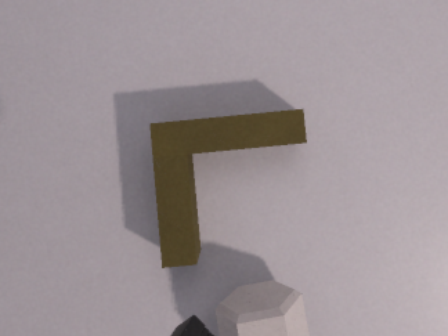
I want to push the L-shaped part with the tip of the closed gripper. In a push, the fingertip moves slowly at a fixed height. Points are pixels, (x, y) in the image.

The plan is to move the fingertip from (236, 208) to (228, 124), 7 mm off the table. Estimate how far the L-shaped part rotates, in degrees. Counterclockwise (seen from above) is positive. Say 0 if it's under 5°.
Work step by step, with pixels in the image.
In the image, it goes mostly up.
The center of mass is at (207, 162).
The push's line passes right of the center of mass.
Pushing up, right of the center of mass, turns it counterclockwise.
Answer: 16
